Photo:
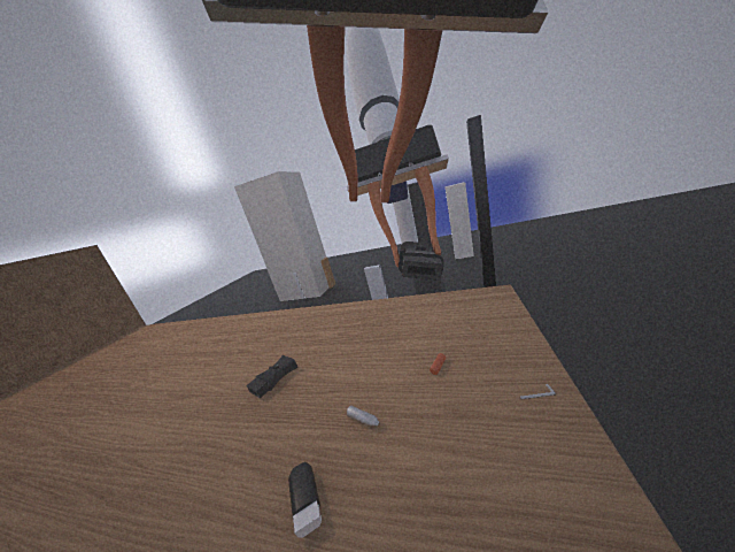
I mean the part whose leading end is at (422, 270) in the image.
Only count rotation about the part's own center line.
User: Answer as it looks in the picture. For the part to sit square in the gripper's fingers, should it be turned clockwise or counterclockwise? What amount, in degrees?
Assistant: 19° counterclockwise
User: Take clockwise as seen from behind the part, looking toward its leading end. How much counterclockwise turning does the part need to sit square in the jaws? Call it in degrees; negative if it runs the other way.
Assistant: -19
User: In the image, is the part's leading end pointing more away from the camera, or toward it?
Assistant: Toward
